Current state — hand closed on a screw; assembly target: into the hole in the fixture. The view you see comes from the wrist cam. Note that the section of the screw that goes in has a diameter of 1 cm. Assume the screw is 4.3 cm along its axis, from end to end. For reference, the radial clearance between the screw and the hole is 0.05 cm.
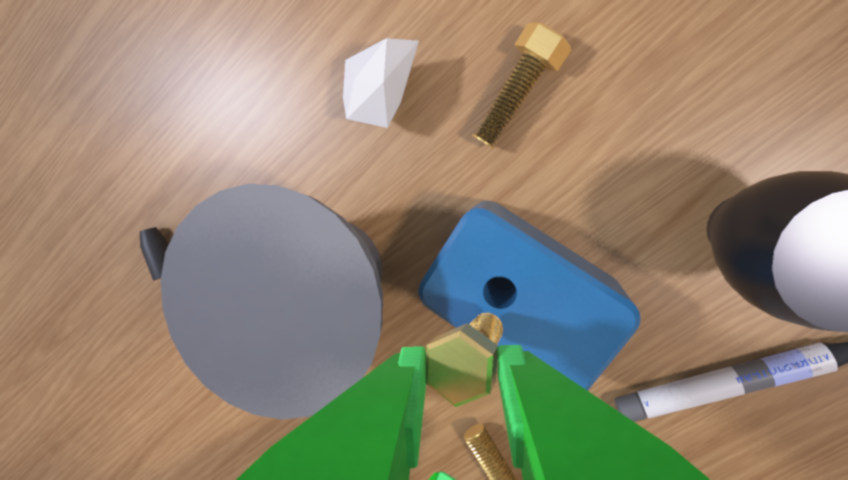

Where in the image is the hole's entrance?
[499, 292]
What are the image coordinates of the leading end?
[487, 327]
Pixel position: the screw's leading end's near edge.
[491, 313]
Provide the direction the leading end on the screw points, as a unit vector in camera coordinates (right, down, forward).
[0.29, -0.05, 0.96]
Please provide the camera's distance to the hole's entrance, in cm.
15.7 cm
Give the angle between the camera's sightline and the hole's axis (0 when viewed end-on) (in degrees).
16°
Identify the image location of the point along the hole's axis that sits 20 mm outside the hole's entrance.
[495, 311]
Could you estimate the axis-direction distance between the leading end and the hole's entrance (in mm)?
8.5 mm
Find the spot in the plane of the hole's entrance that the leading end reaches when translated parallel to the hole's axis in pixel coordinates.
[490, 319]
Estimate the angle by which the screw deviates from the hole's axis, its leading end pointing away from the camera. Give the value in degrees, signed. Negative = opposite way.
5
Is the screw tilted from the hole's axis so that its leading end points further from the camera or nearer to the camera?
further
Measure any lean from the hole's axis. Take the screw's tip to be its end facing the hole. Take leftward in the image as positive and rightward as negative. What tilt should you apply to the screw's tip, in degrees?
6°
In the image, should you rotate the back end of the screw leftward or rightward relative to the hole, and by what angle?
Rightward, 6°
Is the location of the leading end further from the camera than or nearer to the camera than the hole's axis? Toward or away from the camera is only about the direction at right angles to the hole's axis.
further
